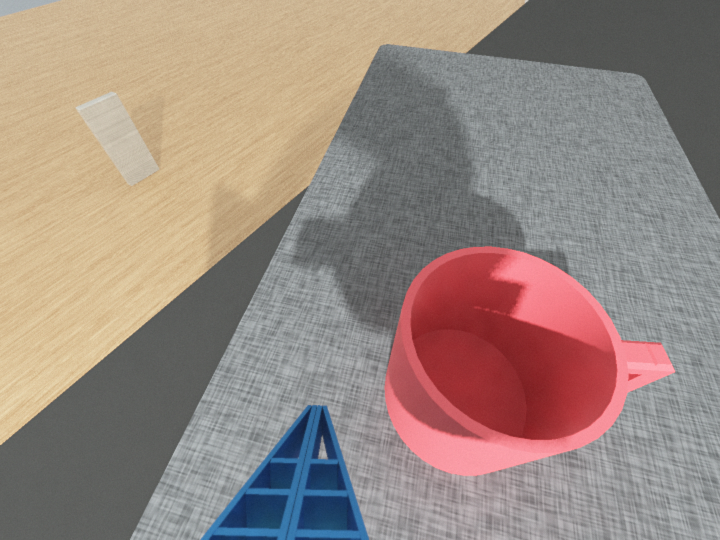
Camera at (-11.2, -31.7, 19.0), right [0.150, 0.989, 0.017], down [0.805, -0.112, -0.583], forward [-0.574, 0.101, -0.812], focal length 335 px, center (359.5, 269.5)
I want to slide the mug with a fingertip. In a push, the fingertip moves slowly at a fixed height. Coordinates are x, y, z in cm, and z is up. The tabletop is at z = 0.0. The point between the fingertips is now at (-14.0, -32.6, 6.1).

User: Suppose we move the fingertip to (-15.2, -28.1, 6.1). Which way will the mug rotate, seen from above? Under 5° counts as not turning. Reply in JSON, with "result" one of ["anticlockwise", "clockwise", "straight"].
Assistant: {"result": "straight"}

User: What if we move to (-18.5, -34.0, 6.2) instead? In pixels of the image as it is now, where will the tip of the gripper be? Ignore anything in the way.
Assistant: (274, 313)

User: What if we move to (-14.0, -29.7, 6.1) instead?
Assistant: (396, 407)
